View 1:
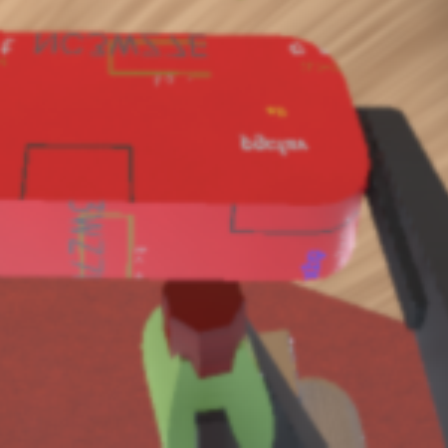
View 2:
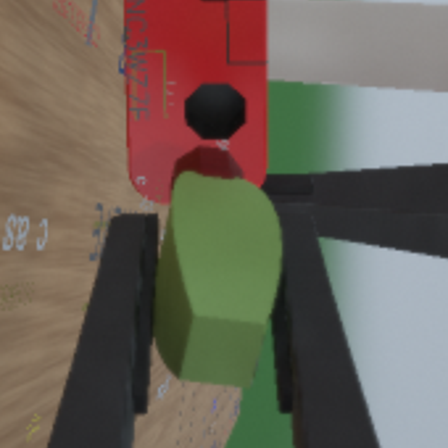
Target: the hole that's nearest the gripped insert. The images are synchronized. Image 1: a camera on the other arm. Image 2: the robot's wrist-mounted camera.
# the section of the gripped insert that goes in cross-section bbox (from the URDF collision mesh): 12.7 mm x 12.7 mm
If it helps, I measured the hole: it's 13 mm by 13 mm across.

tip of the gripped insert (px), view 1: (203, 293)
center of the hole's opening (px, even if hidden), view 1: (199, 209)
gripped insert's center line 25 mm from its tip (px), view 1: (205, 393)
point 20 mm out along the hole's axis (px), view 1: (193, 295)
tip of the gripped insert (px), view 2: (206, 176)
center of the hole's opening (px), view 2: (215, 111)
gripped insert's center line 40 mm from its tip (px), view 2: (221, 349)
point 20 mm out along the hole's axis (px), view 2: (216, 159)
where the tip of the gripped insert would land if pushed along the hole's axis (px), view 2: (206, 119)
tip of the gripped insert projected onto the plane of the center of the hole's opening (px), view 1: (211, 198)
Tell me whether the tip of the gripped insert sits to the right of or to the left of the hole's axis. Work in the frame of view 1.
right
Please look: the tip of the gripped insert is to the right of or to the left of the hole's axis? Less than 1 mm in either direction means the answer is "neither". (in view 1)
right
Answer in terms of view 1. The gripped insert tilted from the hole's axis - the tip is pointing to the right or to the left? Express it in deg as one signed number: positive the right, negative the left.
-4.2
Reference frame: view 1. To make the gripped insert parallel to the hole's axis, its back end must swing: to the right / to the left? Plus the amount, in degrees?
left, 4.2°
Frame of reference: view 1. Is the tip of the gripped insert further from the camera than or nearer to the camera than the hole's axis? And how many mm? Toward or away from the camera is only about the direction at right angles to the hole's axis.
further, 2 mm
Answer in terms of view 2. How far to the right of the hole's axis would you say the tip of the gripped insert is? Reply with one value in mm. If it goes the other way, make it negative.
-2
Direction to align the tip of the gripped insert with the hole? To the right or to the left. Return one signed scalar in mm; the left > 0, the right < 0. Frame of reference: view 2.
-2
